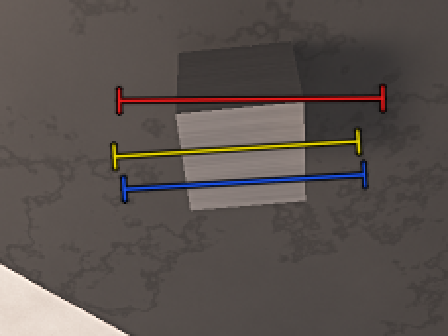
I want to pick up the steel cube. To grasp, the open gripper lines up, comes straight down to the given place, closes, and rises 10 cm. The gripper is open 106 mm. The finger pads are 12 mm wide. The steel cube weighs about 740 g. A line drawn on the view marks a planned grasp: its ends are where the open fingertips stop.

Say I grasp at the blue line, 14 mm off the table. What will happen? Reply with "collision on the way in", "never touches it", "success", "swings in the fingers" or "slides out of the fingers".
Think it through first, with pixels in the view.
Open fingertips: (124, 188) and (364, 174)
Way in: clear.
Between the pads: nothing. They close 5 mm to the side of it.
Answer: never touches it
